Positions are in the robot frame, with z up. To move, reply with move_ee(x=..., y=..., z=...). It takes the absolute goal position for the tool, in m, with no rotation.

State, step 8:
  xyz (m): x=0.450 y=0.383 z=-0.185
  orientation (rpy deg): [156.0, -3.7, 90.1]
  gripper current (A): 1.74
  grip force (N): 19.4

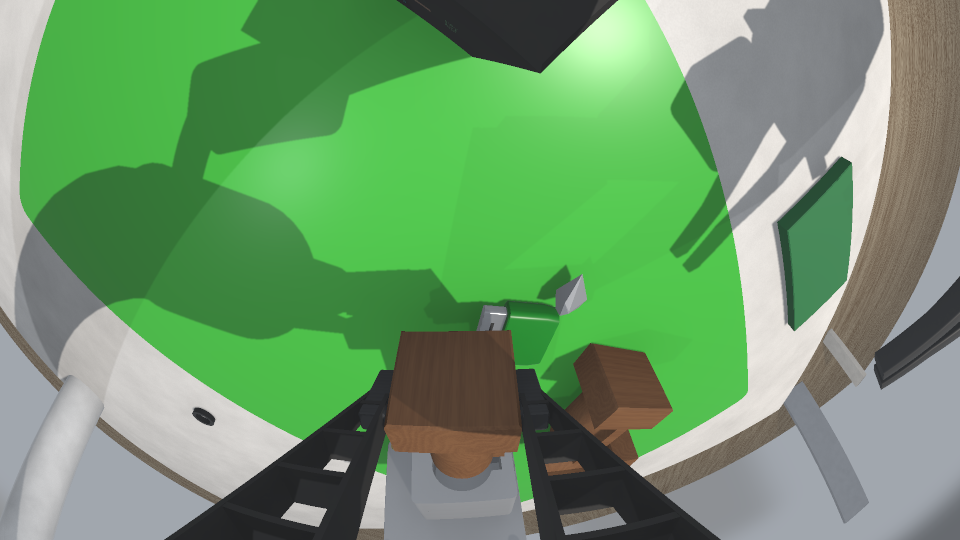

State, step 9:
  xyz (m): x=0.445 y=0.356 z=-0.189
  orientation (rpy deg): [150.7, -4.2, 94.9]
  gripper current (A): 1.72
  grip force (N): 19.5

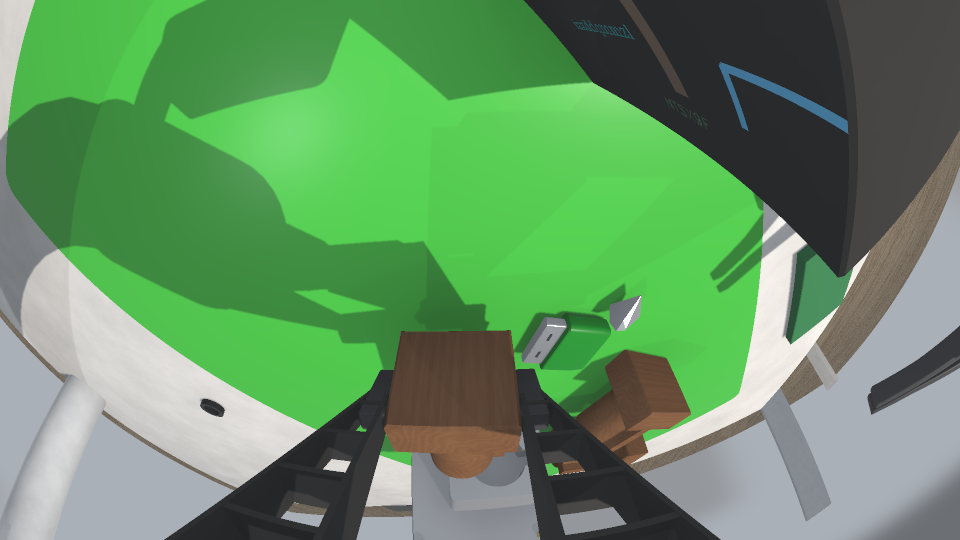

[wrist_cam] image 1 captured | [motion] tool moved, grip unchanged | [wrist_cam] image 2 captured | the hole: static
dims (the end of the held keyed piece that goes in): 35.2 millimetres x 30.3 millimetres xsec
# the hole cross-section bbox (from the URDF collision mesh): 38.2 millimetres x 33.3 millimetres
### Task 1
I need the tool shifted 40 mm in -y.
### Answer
move_ee(x=0.445, y=0.316, z=-0.189)
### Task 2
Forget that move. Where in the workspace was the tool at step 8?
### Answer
x=0.450 y=0.383 z=-0.185
